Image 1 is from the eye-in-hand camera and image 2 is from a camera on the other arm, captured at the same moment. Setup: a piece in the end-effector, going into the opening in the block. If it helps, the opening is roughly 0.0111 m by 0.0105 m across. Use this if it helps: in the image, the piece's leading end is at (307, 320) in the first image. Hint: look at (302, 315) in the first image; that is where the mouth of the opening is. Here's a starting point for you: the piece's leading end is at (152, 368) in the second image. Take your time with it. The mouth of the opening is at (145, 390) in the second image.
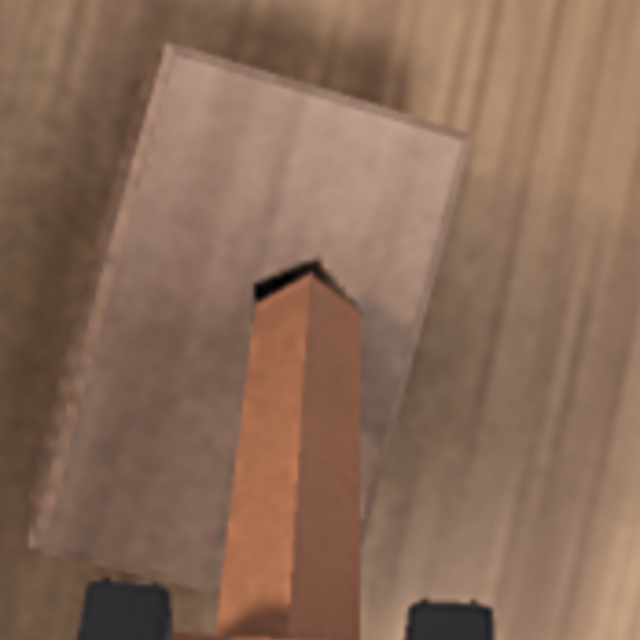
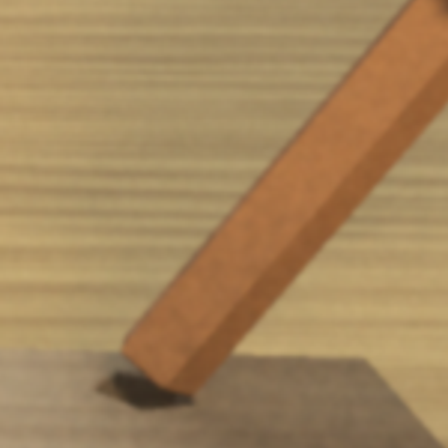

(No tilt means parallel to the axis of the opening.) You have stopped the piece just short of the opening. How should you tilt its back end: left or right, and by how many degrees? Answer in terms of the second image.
Left, 29°
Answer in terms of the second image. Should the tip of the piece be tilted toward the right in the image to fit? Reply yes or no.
yes
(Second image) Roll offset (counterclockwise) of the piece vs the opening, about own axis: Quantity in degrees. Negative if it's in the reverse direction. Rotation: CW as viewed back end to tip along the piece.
14
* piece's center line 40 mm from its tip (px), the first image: (290, 585)
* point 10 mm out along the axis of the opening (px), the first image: (323, 321)
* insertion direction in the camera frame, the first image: [-0.22, 0.00, 0.98]
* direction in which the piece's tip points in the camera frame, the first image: [0.01, -0.44, 0.90]
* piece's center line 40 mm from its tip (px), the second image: (407, 70)
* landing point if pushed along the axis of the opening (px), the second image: (148, 390)
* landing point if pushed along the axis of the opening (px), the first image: (302, 319)
